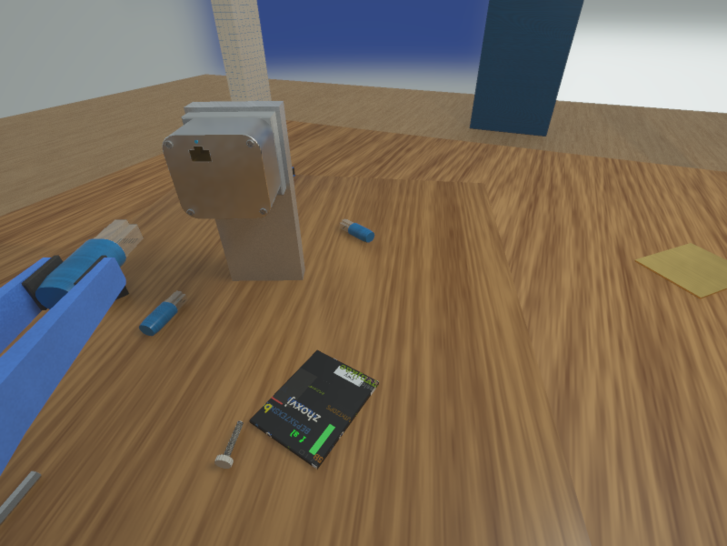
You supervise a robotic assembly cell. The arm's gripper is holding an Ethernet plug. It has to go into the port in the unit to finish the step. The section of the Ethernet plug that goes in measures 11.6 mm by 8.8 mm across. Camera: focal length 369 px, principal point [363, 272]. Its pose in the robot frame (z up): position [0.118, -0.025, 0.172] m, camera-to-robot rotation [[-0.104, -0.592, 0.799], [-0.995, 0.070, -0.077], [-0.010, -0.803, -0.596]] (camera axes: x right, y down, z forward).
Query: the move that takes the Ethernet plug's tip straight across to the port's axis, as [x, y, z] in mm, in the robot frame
[0.0, 0.1, 1.1]

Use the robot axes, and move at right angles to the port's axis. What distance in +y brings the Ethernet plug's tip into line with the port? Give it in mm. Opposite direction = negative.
0

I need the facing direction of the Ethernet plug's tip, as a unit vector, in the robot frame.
[0.99, -0.12, 0.02]

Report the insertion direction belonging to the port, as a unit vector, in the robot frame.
[0.99, -0.10, 0.00]

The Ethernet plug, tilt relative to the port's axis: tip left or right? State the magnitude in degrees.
1 degree right

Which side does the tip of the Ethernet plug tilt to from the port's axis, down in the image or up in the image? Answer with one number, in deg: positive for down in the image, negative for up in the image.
-1

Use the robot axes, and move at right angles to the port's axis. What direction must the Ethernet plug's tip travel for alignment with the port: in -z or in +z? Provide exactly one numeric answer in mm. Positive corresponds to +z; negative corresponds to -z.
1

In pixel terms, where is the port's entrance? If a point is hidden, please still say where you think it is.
[200, 155]

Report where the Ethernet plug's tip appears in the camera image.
[126, 231]

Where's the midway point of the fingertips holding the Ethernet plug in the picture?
[88, 268]

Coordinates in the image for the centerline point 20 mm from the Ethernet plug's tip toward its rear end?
[98, 259]

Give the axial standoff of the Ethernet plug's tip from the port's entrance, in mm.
88

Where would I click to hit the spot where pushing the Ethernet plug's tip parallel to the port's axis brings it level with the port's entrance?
[201, 157]
